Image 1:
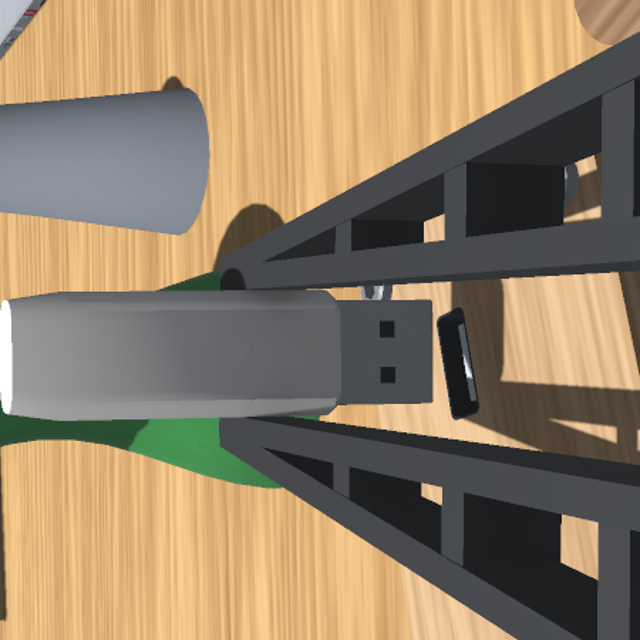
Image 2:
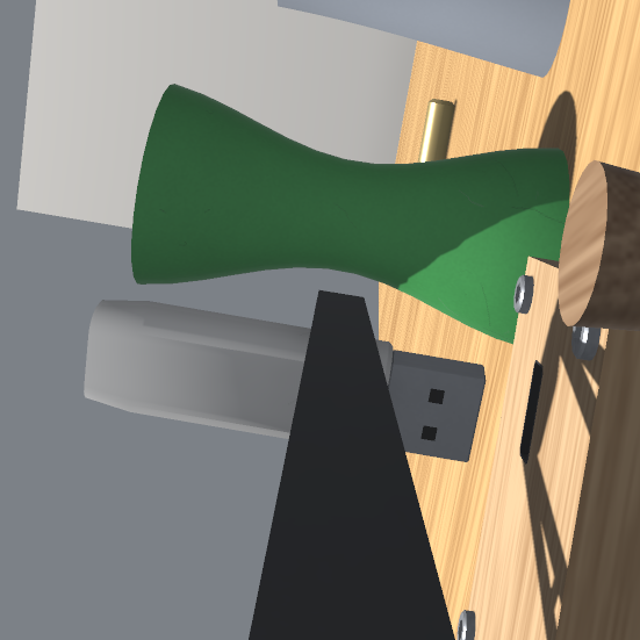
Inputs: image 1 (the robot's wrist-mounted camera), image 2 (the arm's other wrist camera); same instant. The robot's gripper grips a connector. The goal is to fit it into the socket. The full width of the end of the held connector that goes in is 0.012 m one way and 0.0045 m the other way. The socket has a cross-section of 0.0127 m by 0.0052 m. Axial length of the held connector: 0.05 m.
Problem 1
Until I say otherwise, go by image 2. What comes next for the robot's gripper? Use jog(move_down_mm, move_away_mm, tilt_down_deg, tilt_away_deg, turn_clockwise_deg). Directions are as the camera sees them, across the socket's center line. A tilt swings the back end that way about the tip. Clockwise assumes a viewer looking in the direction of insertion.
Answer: jog(-1.4, 6.5, 0, -2, -16)
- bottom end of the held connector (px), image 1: (423, 351)
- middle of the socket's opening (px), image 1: (457, 363)
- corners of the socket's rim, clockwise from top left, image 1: (437, 320), (461, 308), (478, 409), (453, 418)
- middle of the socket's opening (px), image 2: (531, 411)
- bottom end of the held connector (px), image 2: (476, 413)
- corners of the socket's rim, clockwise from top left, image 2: (535, 361), (543, 368), (527, 463), (519, 452)
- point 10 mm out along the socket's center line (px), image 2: (458, 399)
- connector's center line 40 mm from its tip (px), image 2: (169, 361)
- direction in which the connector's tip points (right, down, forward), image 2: [0.99, 0.17, -0.01]
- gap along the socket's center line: 8.5 mm
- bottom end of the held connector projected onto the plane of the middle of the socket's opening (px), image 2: (541, 424)
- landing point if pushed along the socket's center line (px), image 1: (489, 350)
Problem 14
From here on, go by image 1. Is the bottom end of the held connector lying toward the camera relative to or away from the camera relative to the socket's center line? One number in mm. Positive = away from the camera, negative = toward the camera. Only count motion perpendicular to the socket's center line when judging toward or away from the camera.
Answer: -6.5
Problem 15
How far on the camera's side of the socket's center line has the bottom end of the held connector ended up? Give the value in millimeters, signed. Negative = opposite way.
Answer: 6.5
